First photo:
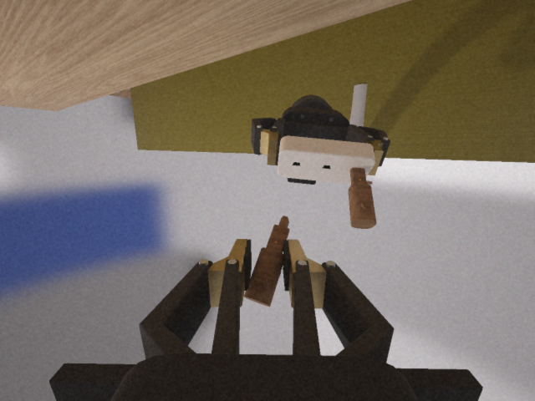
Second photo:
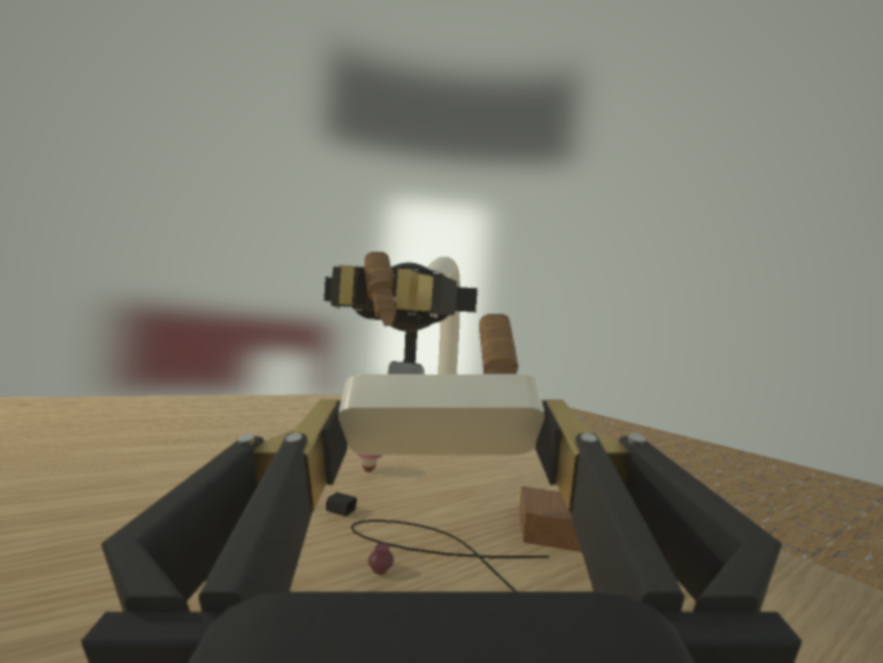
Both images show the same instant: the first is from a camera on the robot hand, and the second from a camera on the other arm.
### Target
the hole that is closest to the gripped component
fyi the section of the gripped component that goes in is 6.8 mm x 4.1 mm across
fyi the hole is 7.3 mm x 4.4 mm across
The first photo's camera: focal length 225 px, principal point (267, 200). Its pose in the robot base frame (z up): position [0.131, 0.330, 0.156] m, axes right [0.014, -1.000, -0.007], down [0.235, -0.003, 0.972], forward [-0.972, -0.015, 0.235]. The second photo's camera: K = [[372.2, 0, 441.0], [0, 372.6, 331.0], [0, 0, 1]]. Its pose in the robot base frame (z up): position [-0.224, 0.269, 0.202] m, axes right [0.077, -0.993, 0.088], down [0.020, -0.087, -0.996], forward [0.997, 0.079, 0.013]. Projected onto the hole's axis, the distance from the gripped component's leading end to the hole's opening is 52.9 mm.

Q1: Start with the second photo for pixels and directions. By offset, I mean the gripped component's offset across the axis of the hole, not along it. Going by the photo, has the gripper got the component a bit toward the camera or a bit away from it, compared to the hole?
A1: A bit away from the camera, 4.5 mm.
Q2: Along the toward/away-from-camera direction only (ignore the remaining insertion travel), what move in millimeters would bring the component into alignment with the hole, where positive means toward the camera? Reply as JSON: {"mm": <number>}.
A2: {"mm": 4.5}
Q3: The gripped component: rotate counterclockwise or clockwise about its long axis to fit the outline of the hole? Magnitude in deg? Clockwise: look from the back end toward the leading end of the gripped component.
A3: Hard to tell from this view: somewhere between 22° clockwise and 15° counterclockwise. I'd look again from closer, or from another side.
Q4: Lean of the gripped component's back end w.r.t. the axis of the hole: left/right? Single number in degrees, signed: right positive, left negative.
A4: -13
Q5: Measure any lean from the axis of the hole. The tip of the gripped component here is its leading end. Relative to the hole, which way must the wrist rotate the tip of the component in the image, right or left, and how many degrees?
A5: Left, 13 degrees
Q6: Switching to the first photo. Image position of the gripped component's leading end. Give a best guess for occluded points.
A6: (285, 216)
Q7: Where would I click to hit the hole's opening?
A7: (296, 164)
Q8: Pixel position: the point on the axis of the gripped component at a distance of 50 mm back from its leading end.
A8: (262, 286)
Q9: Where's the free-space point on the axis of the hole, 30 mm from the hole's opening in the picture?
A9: (294, 193)
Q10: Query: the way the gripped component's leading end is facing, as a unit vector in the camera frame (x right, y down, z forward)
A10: [0.33, -0.83, 0.46]
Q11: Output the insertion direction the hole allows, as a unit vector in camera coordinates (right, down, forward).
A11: [0.11, -0.86, 0.51]
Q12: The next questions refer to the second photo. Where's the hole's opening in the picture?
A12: (388, 403)
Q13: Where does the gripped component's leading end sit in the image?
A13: (387, 325)
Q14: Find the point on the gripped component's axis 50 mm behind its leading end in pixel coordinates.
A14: (378, 270)
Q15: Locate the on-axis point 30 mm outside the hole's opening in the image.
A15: (394, 352)
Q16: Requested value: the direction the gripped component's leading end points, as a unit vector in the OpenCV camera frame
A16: [0.22, 0.71, -0.67]
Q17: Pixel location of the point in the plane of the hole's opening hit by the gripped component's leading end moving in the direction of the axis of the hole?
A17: (375, 408)
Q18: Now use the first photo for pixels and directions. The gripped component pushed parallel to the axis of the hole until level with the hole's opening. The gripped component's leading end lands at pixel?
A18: (290, 160)
